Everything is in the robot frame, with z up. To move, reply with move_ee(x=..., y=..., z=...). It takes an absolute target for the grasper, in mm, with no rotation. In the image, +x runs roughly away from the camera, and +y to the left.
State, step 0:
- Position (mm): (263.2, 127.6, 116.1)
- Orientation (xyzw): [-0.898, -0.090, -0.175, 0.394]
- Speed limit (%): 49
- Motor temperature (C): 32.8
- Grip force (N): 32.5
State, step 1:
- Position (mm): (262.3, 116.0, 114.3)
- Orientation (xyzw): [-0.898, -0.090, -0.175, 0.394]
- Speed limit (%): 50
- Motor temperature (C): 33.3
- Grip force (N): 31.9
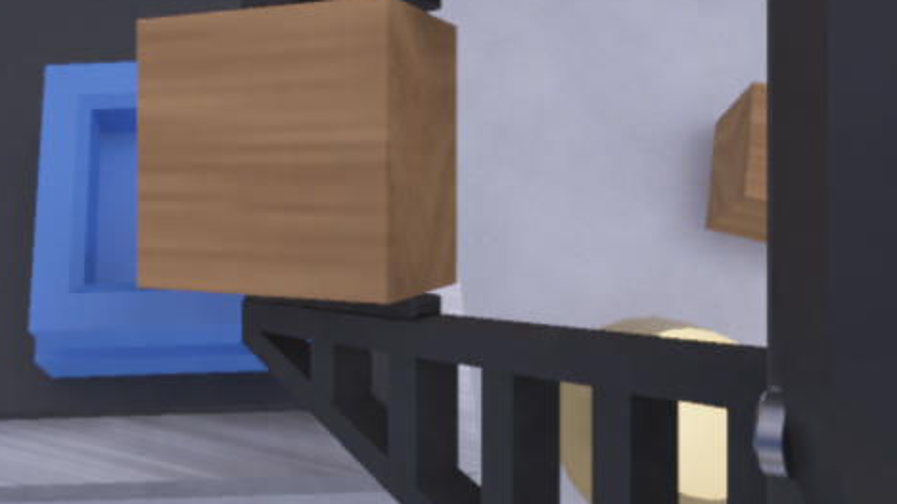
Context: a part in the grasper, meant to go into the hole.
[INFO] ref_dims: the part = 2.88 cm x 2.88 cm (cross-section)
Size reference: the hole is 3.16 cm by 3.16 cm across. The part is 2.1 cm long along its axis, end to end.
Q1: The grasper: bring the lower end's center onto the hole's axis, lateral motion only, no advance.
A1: move_ee(x=275.2, y=140.3, z=114.3)

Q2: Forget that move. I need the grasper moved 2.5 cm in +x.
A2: move_ee(x=287.3, y=116.0, z=114.3)

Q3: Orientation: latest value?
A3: [-0.898, -0.090, -0.175, 0.394]
